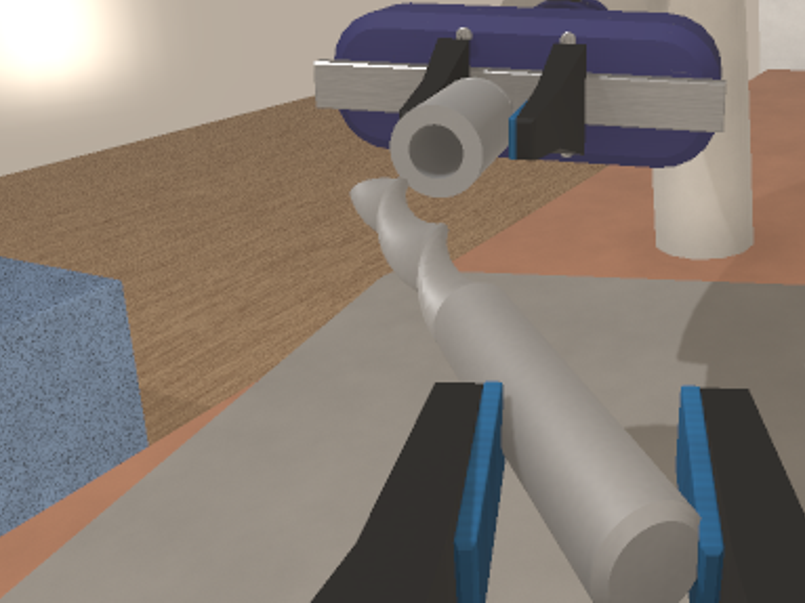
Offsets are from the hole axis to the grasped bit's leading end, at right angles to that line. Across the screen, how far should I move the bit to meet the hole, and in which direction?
2 mm to the right
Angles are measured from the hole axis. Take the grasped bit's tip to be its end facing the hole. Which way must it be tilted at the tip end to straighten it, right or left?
right
